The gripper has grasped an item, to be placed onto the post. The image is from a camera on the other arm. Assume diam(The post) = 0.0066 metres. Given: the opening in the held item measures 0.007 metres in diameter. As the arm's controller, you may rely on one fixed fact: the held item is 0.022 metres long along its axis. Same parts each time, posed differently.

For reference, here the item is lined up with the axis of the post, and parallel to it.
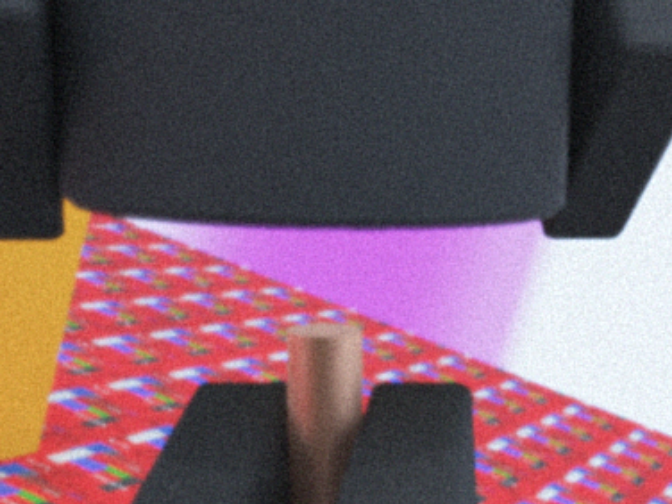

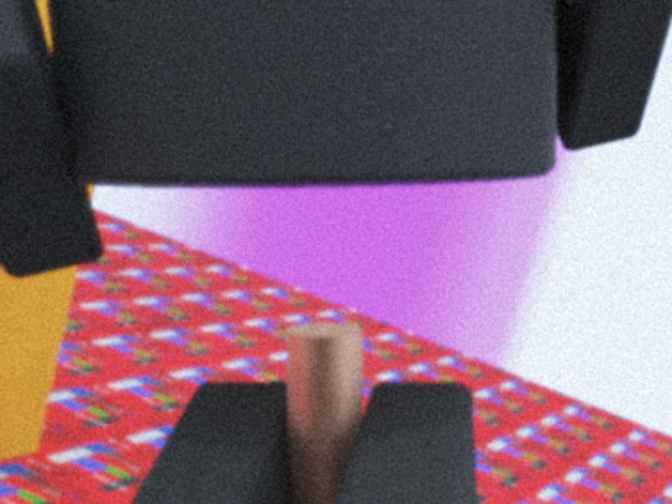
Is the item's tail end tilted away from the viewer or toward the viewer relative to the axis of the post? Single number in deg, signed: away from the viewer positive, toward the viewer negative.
2

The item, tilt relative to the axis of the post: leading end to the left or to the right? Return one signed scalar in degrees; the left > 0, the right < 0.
-2

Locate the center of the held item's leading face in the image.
[320, 177]

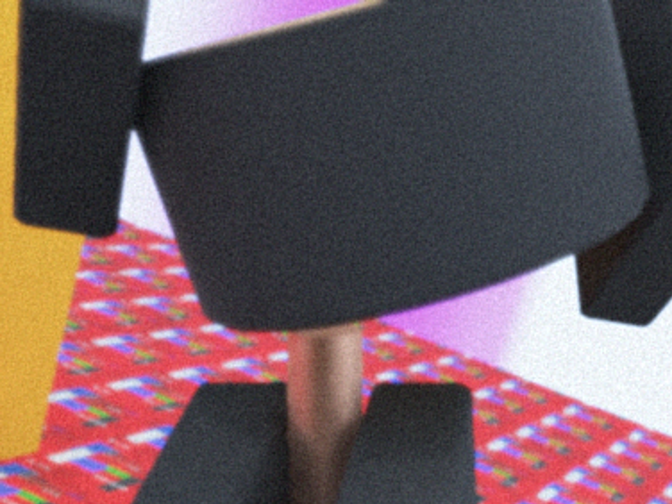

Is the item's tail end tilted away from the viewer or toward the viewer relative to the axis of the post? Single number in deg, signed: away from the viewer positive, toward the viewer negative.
-5

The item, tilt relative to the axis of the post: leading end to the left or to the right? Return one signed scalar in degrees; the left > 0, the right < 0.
-17

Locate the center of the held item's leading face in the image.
[429, 250]

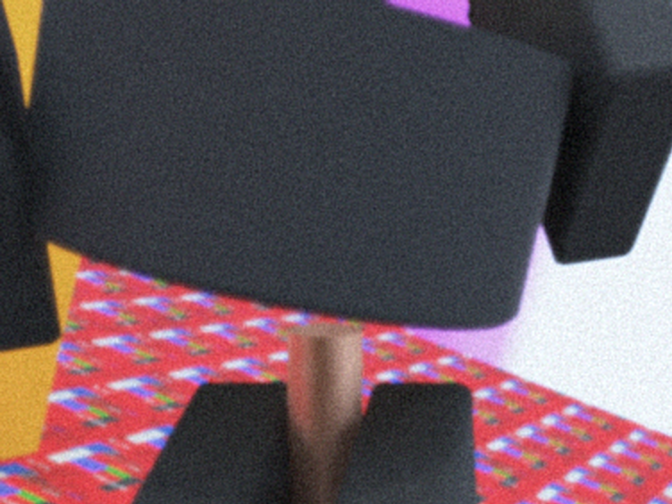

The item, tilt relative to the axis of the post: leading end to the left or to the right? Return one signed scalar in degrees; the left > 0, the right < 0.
12

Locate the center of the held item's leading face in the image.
[279, 267]

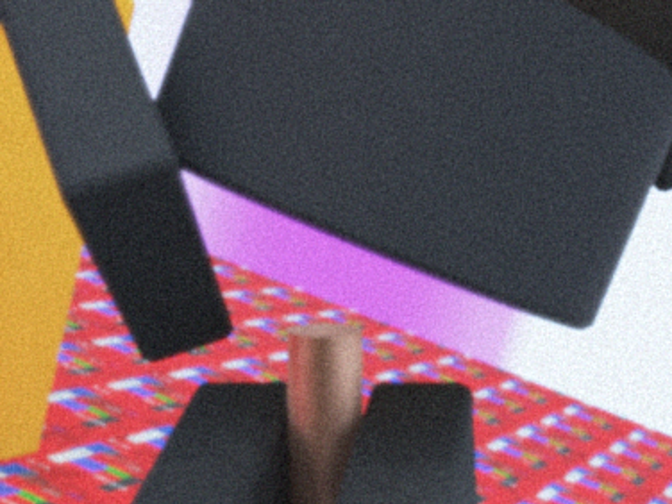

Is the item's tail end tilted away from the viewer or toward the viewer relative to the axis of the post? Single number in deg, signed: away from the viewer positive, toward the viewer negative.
4

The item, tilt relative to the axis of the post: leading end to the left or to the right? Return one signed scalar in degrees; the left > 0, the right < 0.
22

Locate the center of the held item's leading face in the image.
[373, 242]

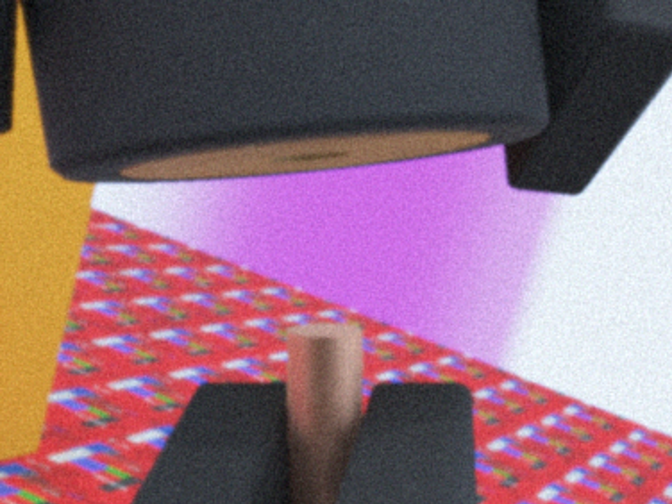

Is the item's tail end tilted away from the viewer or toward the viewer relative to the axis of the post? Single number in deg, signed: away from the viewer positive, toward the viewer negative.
7

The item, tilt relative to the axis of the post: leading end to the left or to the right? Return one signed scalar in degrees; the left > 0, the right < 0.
-7

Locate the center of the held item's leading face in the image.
[310, 157]

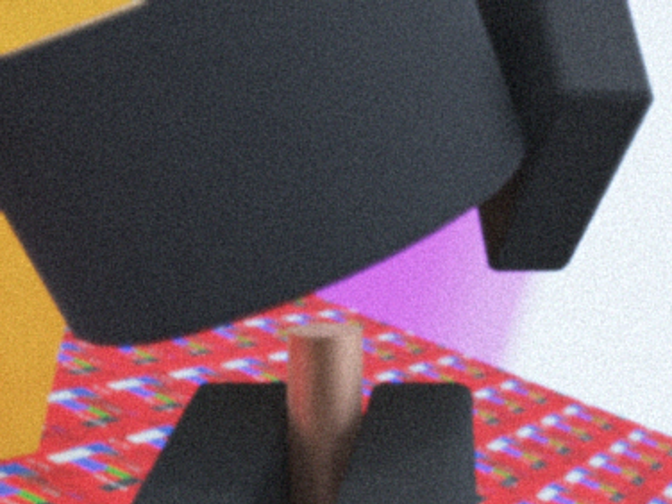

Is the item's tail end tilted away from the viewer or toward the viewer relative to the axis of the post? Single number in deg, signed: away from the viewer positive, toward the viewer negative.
-7

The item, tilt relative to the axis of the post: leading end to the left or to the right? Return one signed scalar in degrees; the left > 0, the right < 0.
-23

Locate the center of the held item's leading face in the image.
[304, 233]

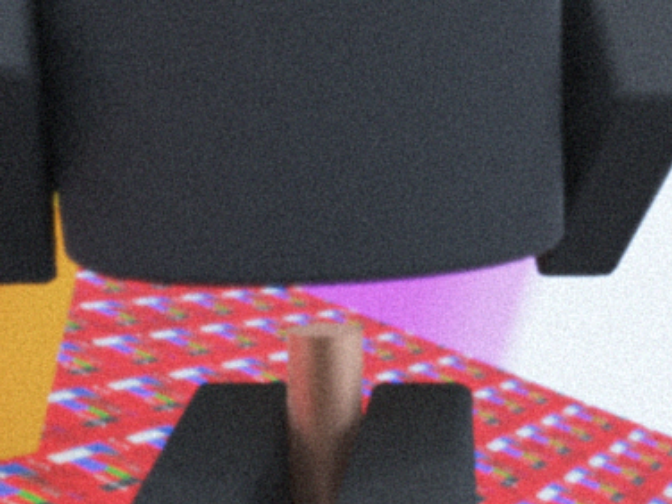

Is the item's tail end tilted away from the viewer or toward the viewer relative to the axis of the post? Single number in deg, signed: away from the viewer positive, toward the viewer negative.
-2

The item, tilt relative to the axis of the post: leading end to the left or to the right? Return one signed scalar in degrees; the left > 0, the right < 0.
-3

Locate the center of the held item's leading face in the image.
[323, 245]
